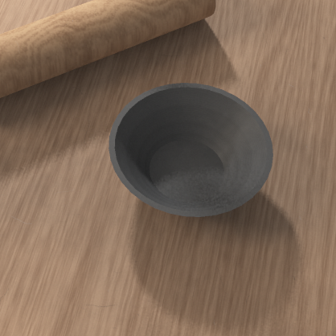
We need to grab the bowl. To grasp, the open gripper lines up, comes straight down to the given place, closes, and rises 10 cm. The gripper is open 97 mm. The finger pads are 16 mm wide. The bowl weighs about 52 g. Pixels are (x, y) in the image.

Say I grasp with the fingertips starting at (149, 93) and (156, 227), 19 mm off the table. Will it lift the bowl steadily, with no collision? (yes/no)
yes
